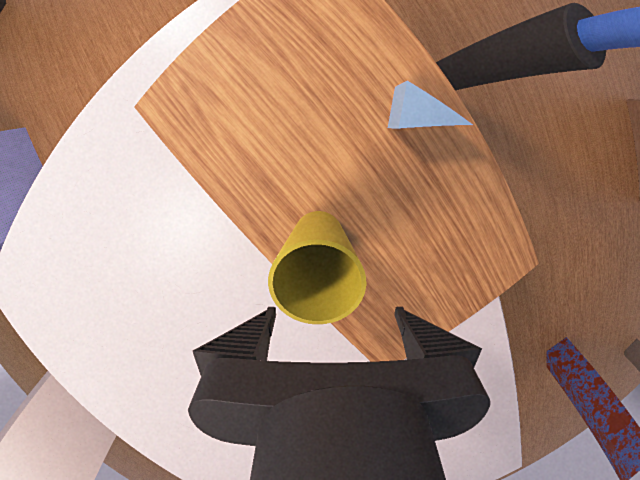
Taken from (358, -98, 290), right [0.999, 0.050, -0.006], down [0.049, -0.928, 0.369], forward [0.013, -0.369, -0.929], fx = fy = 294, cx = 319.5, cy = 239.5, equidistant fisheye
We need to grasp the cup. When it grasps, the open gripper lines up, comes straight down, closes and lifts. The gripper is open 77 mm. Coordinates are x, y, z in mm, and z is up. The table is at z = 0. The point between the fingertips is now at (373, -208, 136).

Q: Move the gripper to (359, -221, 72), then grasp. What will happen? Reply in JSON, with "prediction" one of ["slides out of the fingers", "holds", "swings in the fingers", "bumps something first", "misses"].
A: {"prediction": "holds"}

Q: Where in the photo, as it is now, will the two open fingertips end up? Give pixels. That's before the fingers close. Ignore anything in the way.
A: (270, 278) and (360, 279)
